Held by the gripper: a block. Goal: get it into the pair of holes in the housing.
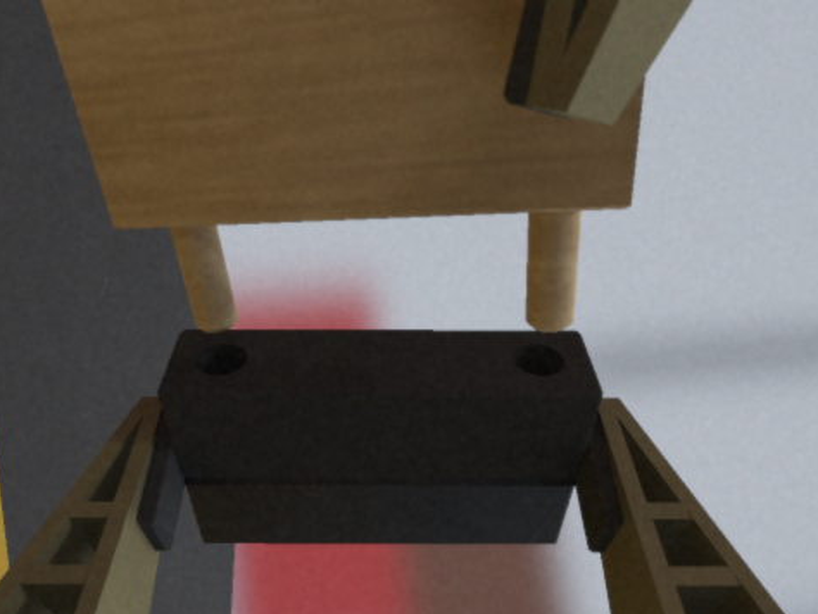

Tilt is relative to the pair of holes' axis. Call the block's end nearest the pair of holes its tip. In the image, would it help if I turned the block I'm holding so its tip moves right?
No

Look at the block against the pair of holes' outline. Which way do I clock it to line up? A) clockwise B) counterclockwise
B

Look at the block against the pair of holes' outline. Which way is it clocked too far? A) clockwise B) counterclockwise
A

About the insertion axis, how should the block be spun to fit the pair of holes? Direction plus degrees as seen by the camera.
CCW 11°

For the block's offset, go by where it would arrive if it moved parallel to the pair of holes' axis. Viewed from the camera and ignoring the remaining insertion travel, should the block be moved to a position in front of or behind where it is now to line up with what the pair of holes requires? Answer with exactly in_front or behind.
behind

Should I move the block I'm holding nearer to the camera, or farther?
I should move it farther.

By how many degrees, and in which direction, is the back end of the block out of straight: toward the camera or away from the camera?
10°, away from the camera

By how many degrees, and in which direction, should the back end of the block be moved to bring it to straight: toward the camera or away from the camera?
10°, toward the camera

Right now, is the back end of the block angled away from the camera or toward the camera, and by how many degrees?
Away from the camera, 10 degrees

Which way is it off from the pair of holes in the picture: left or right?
Left

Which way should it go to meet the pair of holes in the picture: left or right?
Right
